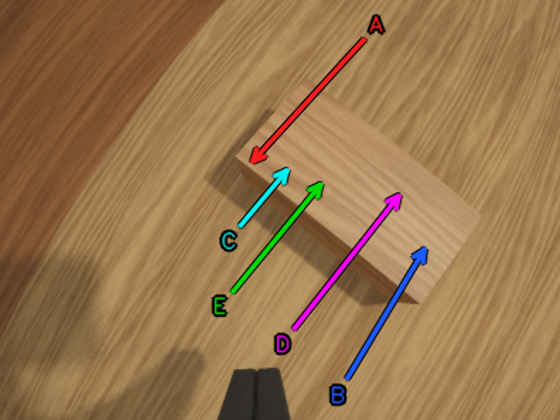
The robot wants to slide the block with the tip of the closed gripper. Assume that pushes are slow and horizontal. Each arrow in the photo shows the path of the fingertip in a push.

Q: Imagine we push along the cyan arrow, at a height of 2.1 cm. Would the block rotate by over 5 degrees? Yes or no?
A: Yes
